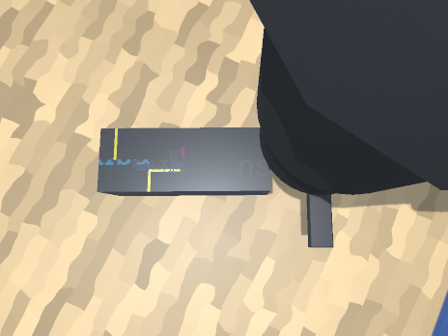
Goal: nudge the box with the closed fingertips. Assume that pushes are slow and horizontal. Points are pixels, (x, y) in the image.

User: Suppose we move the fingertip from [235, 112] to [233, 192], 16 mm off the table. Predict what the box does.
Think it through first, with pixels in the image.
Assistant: In the image, it goes mostly down.
The center of mass is at [189, 164].
The push's line passes right of the center of mass.
Pushing down, right of the center of mass, turns it clockwise.
Answer: It slides, and turns clockwise by about 40° (seen from above).
